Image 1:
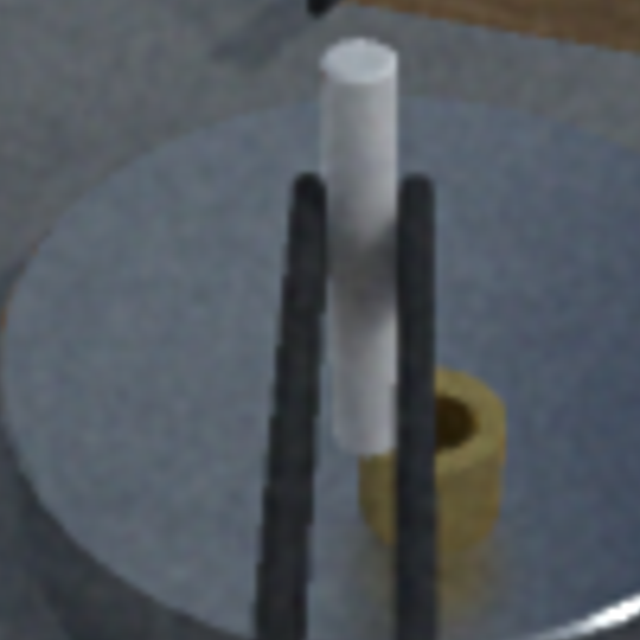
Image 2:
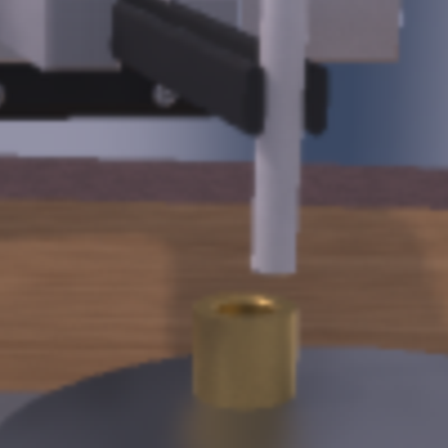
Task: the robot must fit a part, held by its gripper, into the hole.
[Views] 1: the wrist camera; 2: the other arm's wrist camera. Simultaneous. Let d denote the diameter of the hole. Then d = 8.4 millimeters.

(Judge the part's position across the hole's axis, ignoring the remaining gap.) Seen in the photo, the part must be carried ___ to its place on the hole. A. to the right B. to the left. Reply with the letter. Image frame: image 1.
A

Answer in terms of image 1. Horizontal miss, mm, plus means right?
-6.4 mm

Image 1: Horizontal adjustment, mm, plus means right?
6.4 mm

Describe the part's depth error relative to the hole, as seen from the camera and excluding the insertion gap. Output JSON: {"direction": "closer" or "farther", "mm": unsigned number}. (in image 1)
{"direction": "closer", "mm": 5.8}

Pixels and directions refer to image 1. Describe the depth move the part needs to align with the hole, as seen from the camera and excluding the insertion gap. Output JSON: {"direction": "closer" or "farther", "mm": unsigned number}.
{"direction": "farther", "mm": 5.8}

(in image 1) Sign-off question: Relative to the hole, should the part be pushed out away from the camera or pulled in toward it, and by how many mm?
Out away from the camera, 5.8 mm
